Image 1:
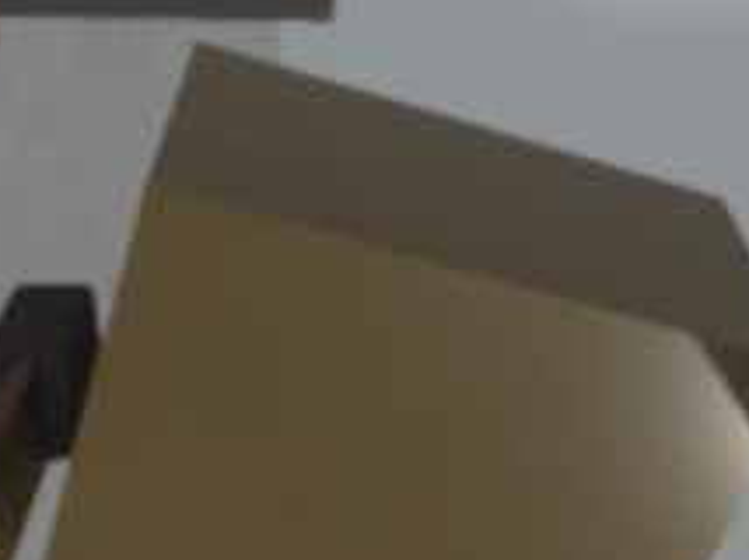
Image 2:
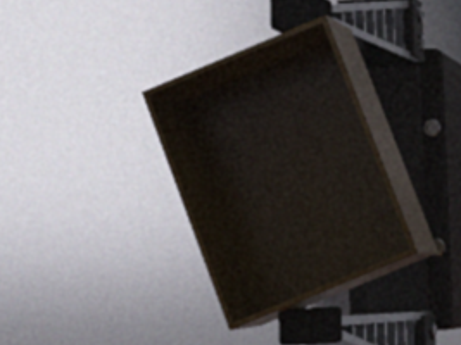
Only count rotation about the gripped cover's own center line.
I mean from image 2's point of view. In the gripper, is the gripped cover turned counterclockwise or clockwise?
counterclockwise
